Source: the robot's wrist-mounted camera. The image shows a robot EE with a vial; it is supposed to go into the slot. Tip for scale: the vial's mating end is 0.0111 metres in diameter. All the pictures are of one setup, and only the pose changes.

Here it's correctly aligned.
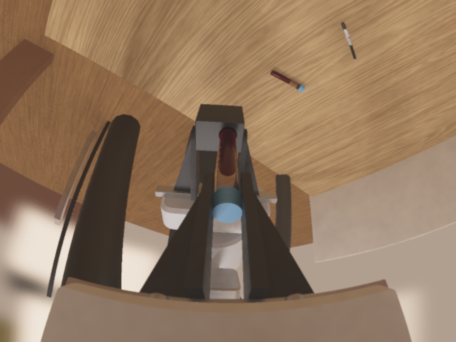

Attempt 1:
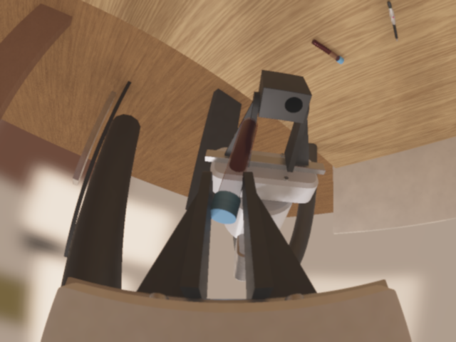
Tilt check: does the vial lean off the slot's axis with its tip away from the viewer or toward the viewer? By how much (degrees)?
Toward, 0.1 deg
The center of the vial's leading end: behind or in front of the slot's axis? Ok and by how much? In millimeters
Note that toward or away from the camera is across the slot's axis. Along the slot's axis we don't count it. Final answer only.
Behind, 4.4 mm
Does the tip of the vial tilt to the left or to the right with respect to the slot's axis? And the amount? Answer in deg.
Right, 8.8 deg

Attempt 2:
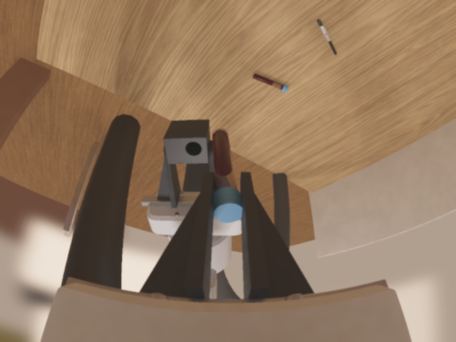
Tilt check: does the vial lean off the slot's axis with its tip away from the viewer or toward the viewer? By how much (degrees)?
Toward, 0.2 deg
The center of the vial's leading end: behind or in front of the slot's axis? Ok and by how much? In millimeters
In front, 19.9 mm
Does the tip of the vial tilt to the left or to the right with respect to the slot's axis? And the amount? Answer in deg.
Left, 3.9 deg

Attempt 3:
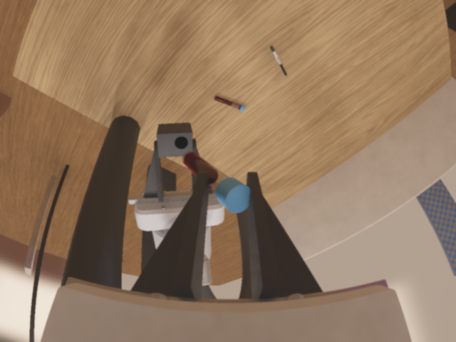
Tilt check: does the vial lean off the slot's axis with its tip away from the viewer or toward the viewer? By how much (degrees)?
Away, 8.5 deg
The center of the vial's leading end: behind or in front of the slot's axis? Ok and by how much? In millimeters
In front, 7.4 mm
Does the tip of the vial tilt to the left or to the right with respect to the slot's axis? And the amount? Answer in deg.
Left, 14.1 deg

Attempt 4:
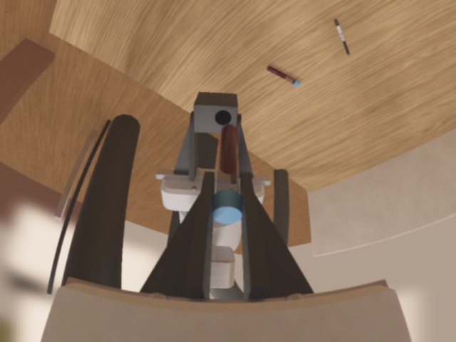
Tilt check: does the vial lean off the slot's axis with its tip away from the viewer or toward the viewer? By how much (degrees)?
Toward, 5.4 deg
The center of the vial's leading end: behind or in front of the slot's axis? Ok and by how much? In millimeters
In front, 0.6 mm
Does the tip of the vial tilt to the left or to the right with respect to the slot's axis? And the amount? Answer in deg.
Right, 0.9 deg
